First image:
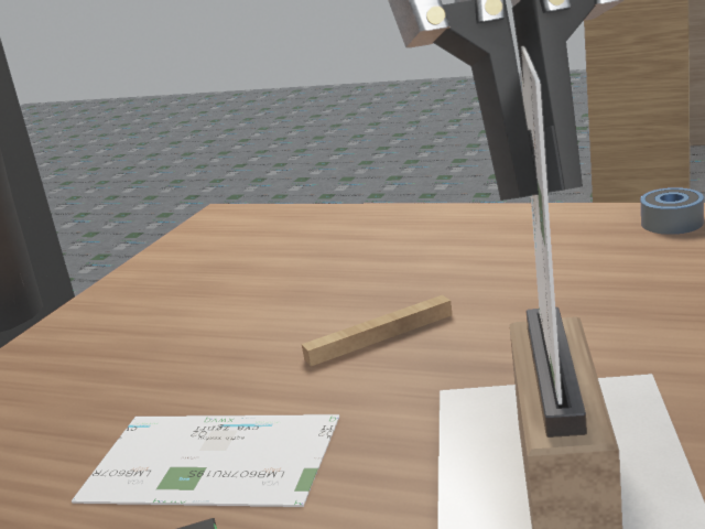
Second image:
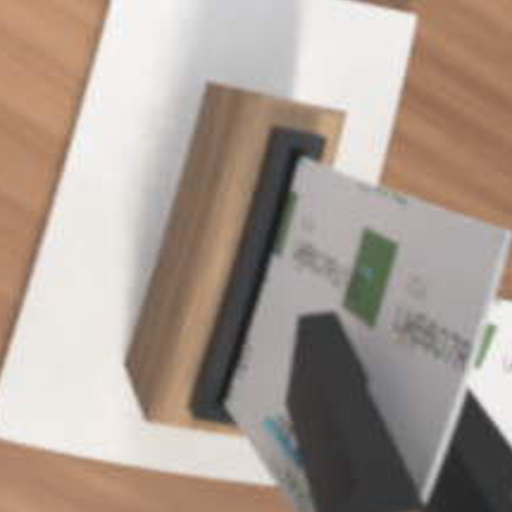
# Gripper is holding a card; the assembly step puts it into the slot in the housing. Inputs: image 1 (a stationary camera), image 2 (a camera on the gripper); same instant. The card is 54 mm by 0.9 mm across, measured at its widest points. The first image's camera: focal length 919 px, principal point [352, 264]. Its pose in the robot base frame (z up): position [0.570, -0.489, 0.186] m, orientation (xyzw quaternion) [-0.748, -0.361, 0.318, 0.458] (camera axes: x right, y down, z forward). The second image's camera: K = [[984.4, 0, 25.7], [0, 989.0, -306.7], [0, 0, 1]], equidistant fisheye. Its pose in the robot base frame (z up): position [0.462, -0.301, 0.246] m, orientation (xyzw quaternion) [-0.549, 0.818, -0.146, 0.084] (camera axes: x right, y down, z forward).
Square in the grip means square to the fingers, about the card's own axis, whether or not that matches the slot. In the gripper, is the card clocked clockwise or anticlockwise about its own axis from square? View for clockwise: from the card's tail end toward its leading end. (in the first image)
Clockwise

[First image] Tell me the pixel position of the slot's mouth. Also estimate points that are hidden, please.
[552, 355]

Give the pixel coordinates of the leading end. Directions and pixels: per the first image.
[549, 354]

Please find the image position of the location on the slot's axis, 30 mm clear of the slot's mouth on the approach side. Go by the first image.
[545, 260]

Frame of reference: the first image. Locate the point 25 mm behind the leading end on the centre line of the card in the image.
[543, 276]

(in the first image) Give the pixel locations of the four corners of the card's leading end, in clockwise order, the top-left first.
[539, 315], [542, 315], [561, 401], [557, 401]

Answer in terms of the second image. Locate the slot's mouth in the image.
[262, 282]

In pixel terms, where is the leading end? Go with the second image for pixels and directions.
[265, 284]

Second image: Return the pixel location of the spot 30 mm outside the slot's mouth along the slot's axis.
[306, 322]

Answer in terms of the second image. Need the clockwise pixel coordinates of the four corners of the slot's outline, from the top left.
[293, 150], [305, 152], [228, 407], [216, 405]

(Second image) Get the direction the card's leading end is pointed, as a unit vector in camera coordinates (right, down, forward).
[-0.02, 0.33, 0.94]

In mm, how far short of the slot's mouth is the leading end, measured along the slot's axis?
0 mm

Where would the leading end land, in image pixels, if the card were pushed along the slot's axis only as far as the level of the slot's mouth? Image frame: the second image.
[265, 284]

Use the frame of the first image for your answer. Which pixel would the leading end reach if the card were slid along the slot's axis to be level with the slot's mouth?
[549, 355]

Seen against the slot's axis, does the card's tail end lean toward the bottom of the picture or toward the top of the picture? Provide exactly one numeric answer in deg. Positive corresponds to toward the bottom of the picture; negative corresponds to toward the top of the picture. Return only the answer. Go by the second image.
0

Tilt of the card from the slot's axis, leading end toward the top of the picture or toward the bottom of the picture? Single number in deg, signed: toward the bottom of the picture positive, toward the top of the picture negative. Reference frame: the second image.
0
